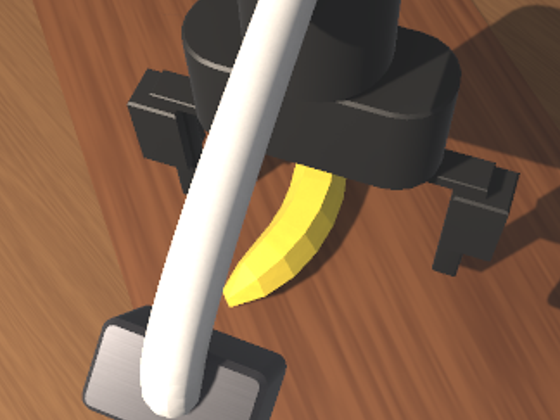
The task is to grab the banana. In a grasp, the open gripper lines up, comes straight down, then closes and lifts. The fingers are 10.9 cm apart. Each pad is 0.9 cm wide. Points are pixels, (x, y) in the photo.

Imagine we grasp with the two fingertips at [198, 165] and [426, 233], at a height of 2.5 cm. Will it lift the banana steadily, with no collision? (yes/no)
no
